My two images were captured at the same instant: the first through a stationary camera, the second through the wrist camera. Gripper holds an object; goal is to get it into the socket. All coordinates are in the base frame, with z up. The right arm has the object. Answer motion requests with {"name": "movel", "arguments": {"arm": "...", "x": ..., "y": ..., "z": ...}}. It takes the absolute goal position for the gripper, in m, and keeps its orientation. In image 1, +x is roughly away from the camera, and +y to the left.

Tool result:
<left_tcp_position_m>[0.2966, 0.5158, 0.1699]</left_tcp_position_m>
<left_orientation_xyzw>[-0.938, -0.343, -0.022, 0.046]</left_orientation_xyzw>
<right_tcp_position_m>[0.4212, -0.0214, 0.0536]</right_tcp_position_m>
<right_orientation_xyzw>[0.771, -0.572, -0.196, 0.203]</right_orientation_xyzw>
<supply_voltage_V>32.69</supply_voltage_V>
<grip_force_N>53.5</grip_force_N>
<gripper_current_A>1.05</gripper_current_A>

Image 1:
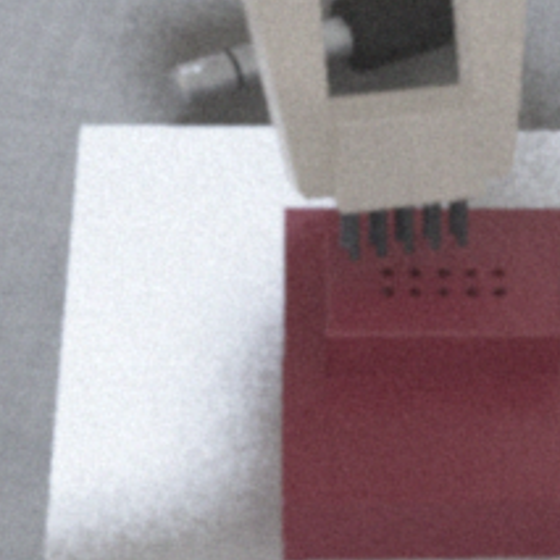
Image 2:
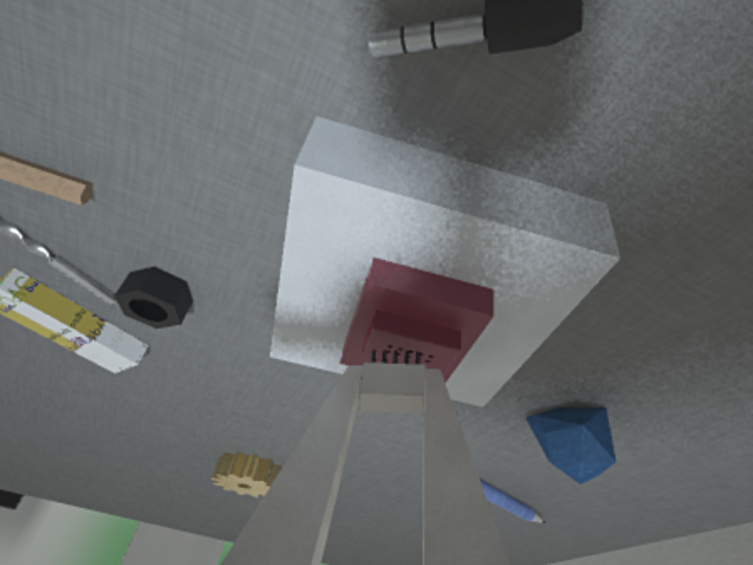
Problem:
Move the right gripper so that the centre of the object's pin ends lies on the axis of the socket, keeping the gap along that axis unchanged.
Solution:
{"name": "movel", "arguments": {"arm": "right", "x": 0.4184, "y": -0.0263, "z": 0.0536}}
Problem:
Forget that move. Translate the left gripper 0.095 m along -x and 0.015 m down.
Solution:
{"name": "movel", "arguments": {"arm": "left", "x": 0.2016, "y": 0.5158, "z": 0.1549}}
